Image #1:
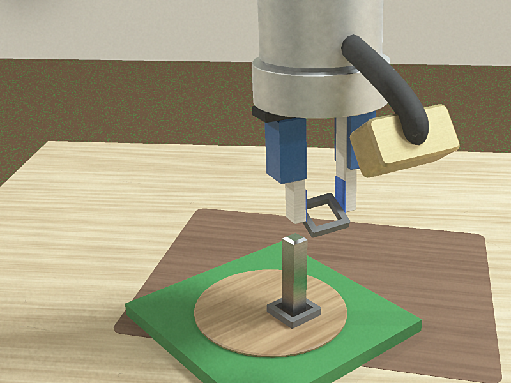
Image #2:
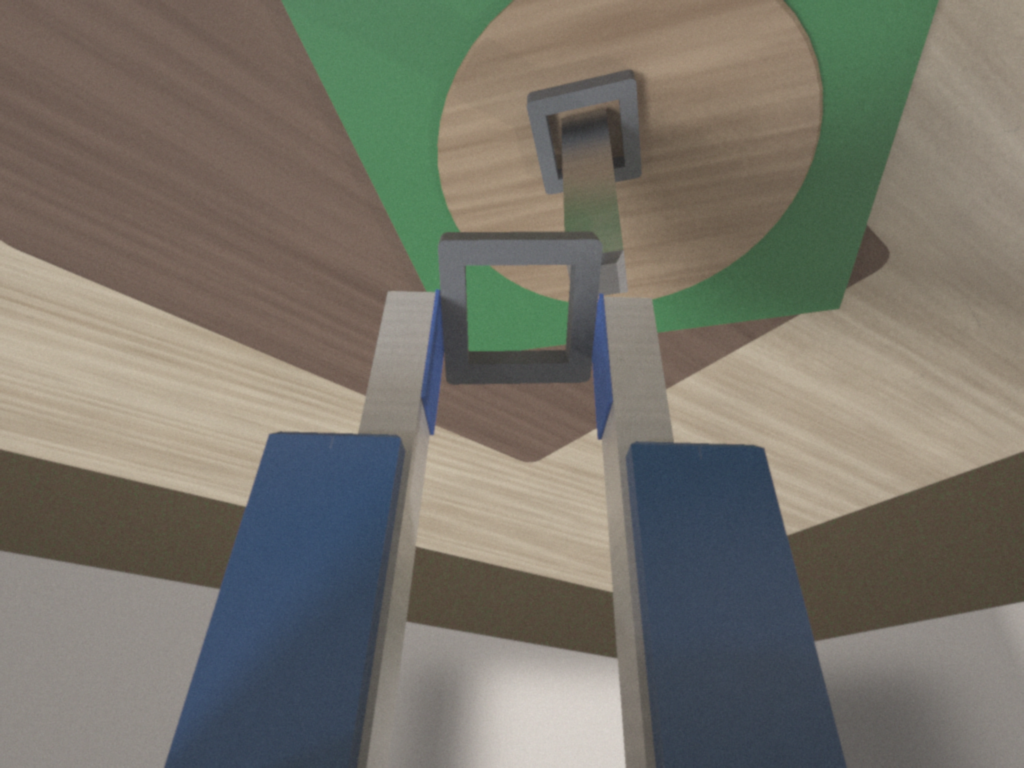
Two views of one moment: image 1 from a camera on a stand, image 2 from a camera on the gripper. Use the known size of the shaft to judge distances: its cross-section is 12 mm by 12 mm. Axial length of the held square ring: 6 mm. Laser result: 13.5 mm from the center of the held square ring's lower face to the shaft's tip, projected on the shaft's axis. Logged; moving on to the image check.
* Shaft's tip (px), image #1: (295, 236)
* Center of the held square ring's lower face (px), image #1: (321, 217)
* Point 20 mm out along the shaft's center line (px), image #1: (295, 210)
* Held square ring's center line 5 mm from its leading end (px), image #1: (322, 212)
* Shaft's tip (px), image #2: (597, 281)
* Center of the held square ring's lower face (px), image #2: (517, 305)
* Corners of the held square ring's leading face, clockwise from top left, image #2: (439, 231), (597, 230), (585, 368), (447, 370)
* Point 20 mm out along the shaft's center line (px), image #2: (603, 353)
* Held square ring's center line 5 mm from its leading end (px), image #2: (519, 315)
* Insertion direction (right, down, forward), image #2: [0.04, -0.80, 0.60]
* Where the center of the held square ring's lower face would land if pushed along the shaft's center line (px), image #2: (520, 258)
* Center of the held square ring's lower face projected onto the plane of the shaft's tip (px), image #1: (320, 235)
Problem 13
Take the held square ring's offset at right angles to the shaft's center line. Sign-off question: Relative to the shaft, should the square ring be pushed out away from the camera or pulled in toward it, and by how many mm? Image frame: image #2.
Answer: Out away from the camera, 7.1 mm
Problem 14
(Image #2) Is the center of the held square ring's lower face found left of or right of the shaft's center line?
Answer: Left
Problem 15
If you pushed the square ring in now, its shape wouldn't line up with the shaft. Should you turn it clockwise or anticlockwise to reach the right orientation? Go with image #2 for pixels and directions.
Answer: Turn it anticlockwise.
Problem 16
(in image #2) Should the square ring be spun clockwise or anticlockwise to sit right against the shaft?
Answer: anticlockwise
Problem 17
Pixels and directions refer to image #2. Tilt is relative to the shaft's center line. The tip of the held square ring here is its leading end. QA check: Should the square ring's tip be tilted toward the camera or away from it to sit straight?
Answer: The tip should be tilted 23° toward the camera.
